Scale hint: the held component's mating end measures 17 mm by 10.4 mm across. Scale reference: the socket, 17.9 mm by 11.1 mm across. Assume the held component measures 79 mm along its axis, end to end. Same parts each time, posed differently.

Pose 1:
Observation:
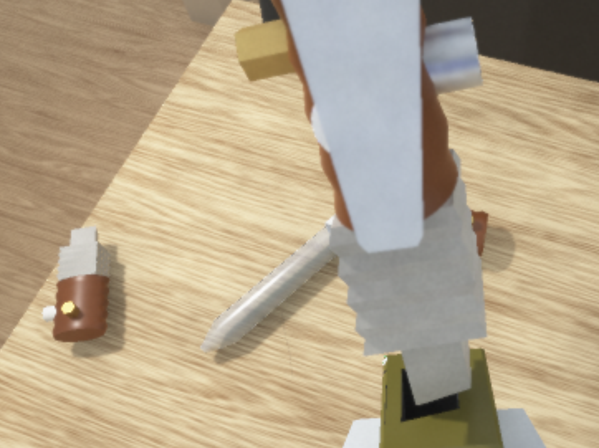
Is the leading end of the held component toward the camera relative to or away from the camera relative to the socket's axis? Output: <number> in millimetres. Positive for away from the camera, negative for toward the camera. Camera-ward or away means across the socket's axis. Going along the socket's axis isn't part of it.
0
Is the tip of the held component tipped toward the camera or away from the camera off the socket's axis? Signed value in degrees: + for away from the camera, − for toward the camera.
5
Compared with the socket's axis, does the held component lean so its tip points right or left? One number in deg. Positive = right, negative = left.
8
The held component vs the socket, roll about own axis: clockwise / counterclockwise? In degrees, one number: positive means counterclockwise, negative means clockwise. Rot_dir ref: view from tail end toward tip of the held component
-4
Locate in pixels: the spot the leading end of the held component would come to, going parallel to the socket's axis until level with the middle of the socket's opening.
(445, 390)

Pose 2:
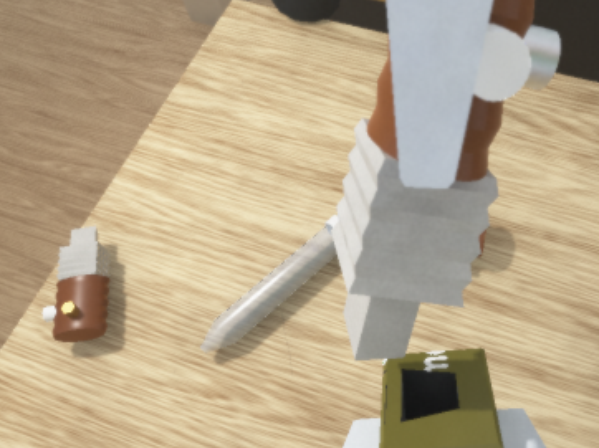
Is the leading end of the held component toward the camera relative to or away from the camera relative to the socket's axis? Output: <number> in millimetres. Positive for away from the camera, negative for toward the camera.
6
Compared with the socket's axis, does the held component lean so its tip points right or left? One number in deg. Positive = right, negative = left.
-18
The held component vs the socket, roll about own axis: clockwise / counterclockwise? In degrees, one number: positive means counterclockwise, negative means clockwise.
12
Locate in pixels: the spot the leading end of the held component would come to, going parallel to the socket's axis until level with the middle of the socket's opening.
(377, 379)
